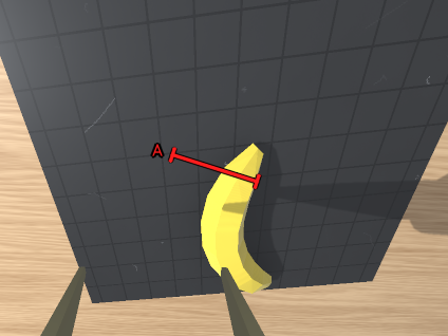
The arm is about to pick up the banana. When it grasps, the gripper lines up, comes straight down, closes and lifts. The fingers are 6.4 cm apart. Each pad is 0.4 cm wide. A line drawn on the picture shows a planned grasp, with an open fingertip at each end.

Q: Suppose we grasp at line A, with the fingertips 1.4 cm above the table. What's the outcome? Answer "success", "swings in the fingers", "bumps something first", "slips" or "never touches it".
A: slips
